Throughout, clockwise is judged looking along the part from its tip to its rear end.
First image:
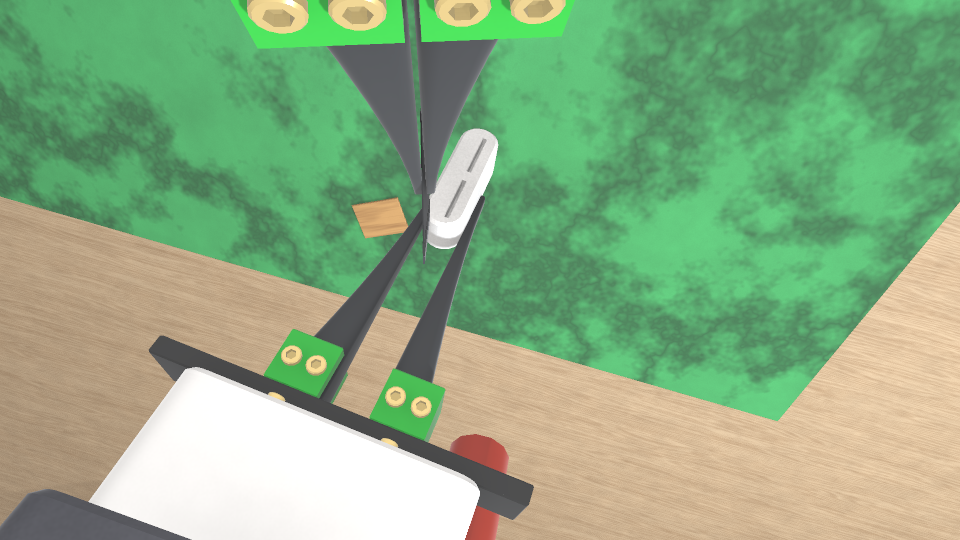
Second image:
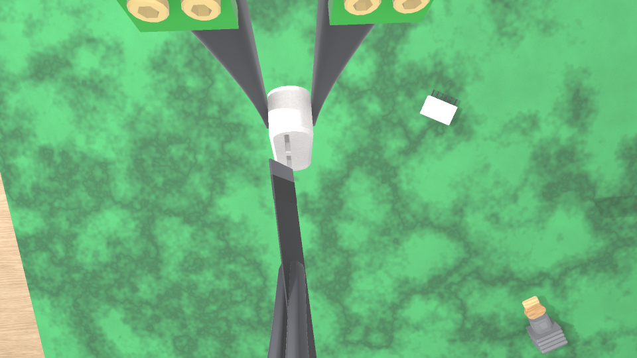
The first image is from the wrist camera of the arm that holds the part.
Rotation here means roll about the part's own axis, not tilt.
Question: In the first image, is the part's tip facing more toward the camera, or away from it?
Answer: away
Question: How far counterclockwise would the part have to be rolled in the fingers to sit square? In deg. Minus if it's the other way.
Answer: -9
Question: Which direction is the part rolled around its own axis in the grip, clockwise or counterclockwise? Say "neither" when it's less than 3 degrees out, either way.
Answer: counterclockwise
